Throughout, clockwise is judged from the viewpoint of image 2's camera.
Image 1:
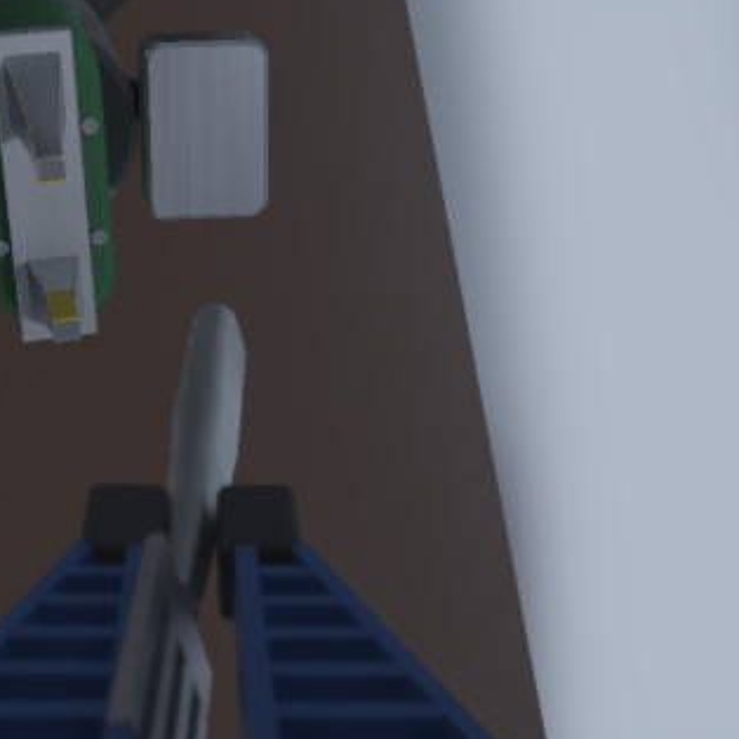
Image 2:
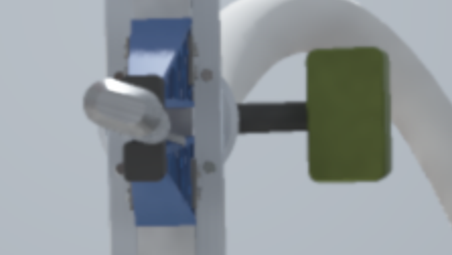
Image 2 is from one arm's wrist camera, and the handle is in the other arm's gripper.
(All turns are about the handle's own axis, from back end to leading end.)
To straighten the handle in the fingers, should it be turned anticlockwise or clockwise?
Anticlockwise
